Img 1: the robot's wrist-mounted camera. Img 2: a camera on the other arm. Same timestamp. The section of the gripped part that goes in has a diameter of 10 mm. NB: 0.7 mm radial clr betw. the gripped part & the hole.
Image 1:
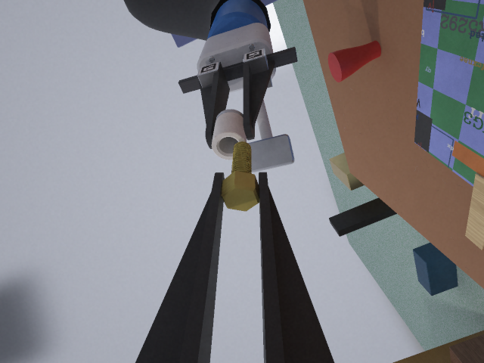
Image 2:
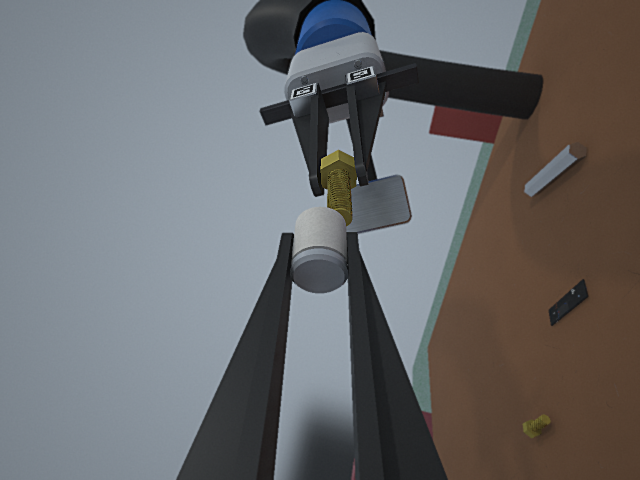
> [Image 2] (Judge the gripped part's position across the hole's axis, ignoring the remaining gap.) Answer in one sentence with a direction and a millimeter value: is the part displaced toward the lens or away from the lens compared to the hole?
It is displaced 1.9 mm toward the lens.
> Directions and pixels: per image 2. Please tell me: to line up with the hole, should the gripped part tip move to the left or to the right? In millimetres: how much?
Left, 7.1 mm
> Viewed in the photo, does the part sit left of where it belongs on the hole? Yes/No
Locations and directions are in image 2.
No
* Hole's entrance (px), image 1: x=228, y=146
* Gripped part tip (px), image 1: x=242, y=148
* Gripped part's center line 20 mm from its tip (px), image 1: x=241, y=173
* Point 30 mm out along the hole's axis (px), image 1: x=225, y=185
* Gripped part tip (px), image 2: x=339, y=219
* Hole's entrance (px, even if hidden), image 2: x=320, y=226
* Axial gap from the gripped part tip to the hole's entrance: 2.0 mm
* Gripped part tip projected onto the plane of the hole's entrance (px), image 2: x=339, y=222
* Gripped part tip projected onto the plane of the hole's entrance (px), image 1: x=242, y=146
